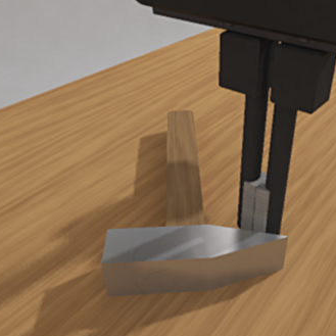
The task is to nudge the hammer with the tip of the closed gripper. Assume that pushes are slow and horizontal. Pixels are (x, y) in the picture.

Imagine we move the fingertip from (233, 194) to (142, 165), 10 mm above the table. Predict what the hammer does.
It slides, and turns counterclockwise by about 30° (seen from above).
